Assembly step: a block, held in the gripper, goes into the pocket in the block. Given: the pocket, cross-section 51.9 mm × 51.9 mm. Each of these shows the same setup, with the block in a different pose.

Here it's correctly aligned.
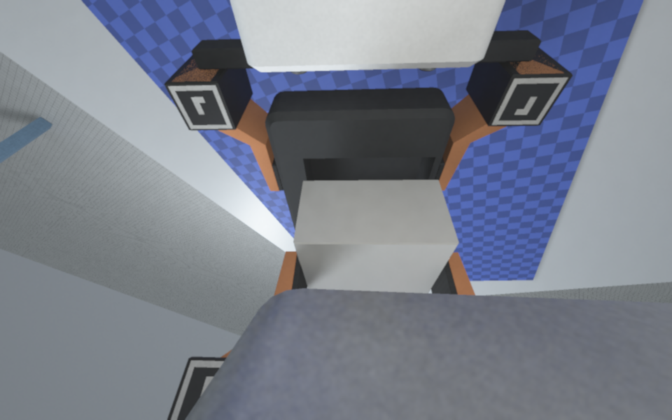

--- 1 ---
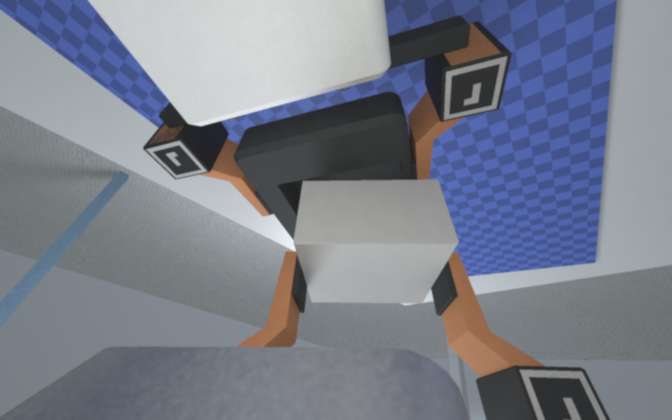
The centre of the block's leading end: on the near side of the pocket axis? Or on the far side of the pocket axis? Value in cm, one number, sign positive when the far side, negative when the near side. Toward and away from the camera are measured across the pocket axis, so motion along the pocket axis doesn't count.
-0.38
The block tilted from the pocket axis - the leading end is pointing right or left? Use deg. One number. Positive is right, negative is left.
0
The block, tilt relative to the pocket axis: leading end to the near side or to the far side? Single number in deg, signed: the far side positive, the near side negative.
0
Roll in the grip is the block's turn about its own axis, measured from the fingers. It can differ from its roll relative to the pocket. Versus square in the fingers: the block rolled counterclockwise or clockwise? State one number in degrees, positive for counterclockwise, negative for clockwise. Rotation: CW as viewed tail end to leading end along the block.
0
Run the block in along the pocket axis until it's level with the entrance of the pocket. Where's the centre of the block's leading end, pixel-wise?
(365, 207)

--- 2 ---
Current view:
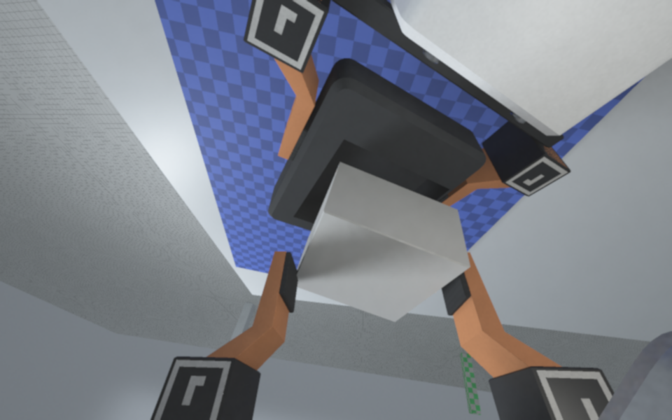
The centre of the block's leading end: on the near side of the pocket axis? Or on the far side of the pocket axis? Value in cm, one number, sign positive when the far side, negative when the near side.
0.39
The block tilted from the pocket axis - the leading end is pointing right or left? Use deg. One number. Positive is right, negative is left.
8
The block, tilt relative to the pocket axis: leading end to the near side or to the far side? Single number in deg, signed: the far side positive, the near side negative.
9
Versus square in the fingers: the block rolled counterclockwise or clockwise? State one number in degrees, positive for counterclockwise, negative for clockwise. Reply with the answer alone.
-21
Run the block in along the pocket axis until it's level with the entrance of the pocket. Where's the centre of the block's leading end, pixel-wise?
(372, 209)
